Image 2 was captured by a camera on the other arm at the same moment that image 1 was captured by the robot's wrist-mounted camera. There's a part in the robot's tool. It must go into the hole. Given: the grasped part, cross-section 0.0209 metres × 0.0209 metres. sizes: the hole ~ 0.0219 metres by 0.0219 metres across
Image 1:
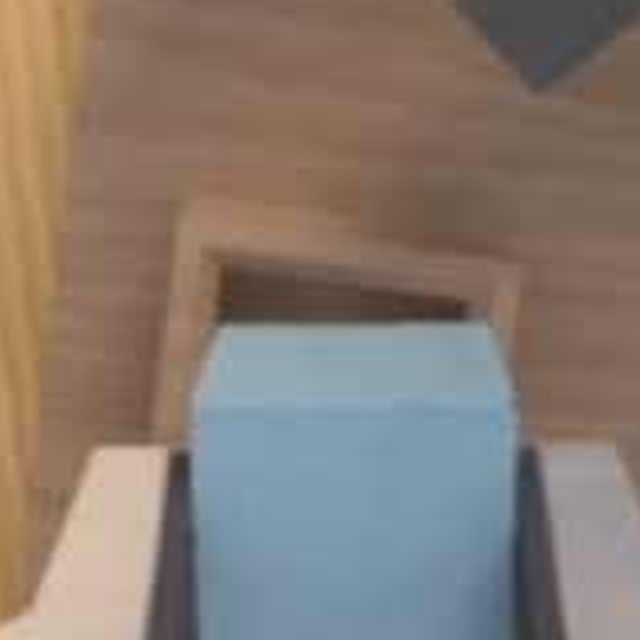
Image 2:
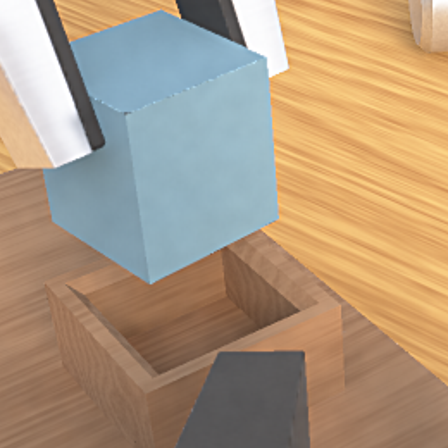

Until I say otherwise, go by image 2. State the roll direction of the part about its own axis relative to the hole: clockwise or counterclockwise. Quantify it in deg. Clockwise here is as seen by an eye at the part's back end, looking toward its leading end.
counterclockwise, 9.0°
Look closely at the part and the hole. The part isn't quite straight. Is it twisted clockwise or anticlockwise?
anticlockwise
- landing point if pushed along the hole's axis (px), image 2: (177, 298)
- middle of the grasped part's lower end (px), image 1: (355, 453)
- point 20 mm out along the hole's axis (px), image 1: (331, 475)
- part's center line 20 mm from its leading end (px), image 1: (354, 541)
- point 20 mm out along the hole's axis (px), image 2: (173, 168)
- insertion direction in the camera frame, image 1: [-0.02, -0.11, 0.99]
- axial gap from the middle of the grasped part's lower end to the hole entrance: 12.8 mm
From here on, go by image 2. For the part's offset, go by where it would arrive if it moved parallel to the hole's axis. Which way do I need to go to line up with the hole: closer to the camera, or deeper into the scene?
Deeper into the scene.
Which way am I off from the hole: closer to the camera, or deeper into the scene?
Closer to the camera.
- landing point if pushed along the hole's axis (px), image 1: (350, 413)
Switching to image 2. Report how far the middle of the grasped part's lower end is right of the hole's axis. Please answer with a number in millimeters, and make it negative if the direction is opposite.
-1.8
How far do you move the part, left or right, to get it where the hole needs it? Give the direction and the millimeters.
1.8 mm right
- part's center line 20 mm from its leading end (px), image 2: (147, 81)
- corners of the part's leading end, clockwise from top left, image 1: (219, 326), (487, 323), (485, 574), (227, 576)
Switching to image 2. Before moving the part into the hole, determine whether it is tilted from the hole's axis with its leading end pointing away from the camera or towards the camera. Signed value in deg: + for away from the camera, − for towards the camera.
-1.9
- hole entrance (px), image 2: (190, 293)
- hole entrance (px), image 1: (328, 409)
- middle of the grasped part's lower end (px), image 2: (166, 220)
